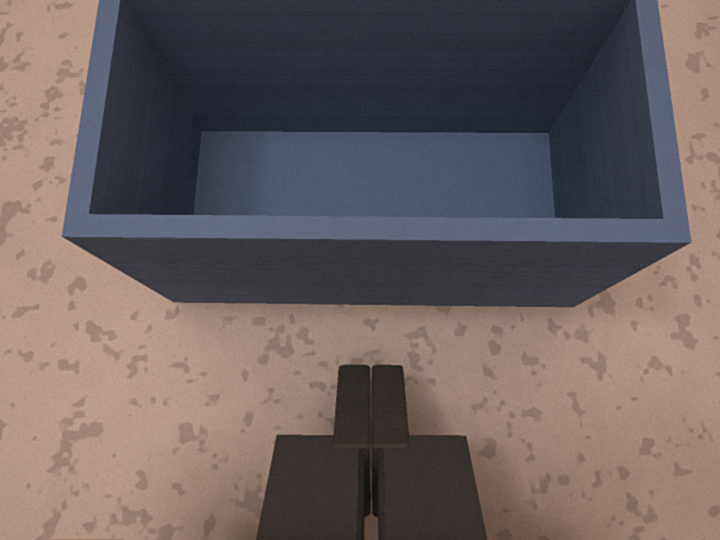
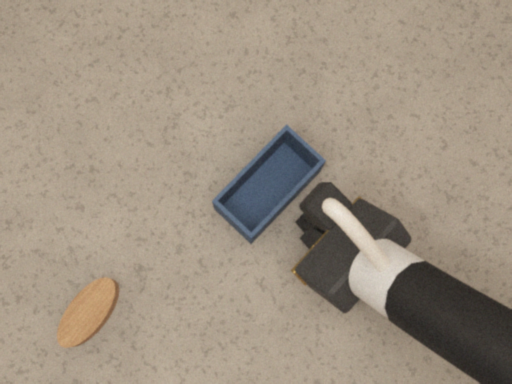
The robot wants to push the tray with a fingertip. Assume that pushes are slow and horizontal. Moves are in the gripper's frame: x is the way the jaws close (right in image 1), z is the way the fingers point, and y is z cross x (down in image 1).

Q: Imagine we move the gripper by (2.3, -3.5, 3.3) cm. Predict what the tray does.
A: It slides, and turns counterclockwise by about 30° (seen from above).

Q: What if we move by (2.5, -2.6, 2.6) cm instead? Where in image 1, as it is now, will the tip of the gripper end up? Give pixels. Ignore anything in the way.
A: (470, 243)

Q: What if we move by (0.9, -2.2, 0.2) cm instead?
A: (415, 312)
